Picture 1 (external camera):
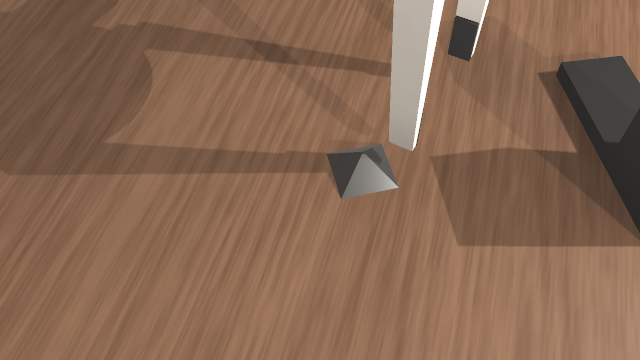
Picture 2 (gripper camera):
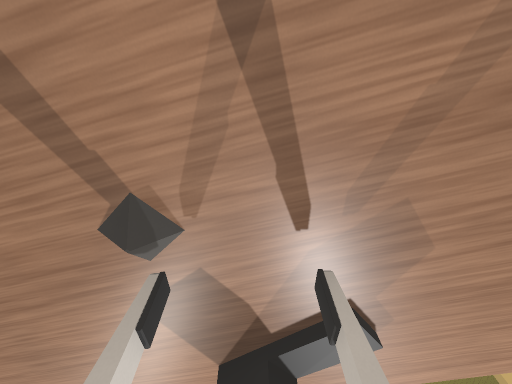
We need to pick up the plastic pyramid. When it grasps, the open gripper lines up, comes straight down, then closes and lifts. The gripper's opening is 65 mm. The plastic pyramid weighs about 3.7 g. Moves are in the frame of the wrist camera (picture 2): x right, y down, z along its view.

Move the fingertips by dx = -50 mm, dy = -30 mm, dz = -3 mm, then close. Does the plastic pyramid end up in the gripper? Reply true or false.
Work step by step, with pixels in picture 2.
Open fingertips: (48, 213) and (200, 211)
Their height above the table: 4 mm
Way in: clear.
The fingers overlap it by 6 mm from their tips.
They meet a corner or a slope.
That's too steep for friction to hold.
Answer: false
